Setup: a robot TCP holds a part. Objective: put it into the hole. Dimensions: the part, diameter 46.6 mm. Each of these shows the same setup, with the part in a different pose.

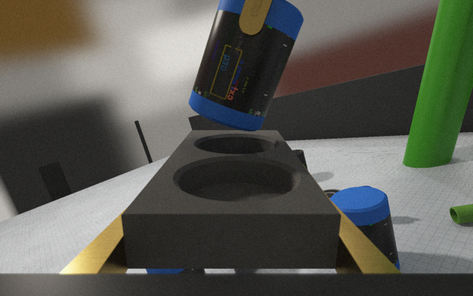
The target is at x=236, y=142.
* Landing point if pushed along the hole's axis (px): x=224, y=142

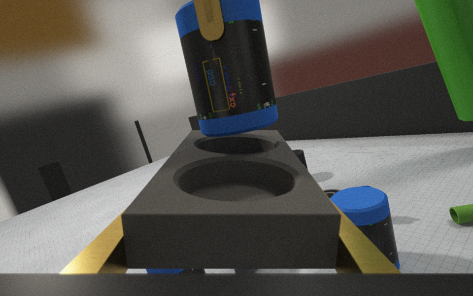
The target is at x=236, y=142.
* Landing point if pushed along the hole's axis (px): x=240, y=144

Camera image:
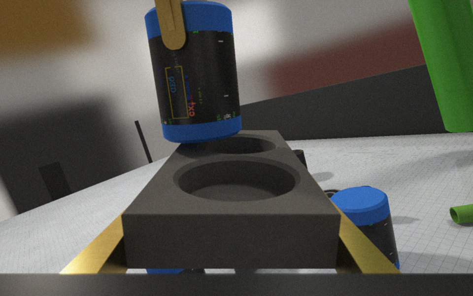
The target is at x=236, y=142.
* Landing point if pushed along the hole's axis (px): x=203, y=144
